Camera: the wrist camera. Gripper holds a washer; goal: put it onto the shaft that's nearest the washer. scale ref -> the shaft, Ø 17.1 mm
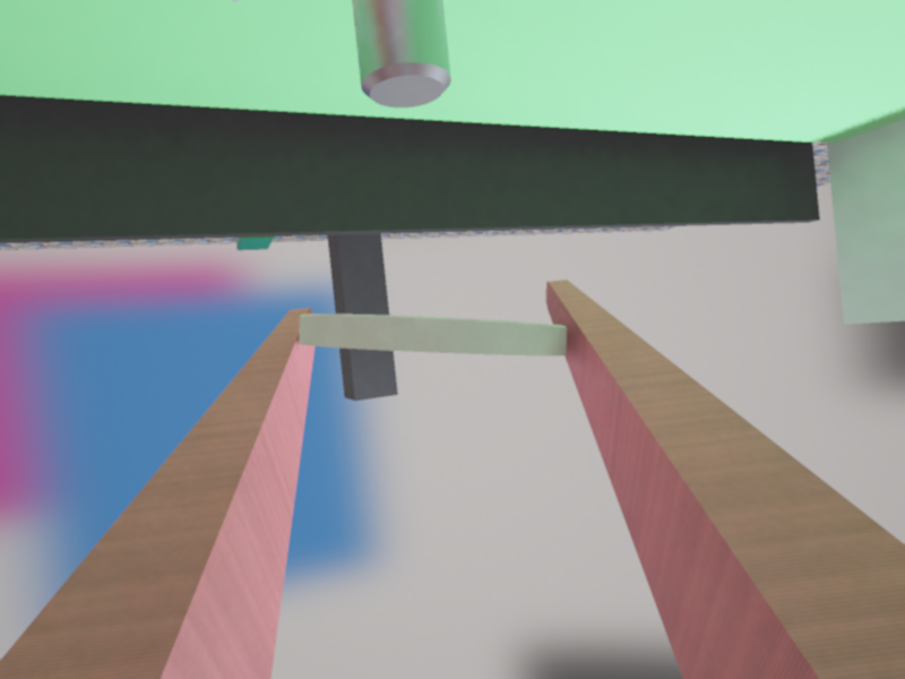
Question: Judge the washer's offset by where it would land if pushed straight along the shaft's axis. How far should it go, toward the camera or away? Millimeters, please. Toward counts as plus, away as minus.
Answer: -0.7 mm

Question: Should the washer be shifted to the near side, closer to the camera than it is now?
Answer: No

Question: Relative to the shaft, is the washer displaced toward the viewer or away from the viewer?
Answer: Toward the viewer

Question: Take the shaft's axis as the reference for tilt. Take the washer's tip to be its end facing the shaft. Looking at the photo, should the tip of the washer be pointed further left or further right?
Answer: It should be pointed further left.

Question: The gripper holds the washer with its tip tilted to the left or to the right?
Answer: The tip is tilted to the right.

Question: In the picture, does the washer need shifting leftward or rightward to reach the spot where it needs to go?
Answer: It needs shifting leftward.

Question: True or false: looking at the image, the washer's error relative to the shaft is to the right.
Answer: True

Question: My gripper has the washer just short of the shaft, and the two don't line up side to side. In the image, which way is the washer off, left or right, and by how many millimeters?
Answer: Right, 0.6 mm
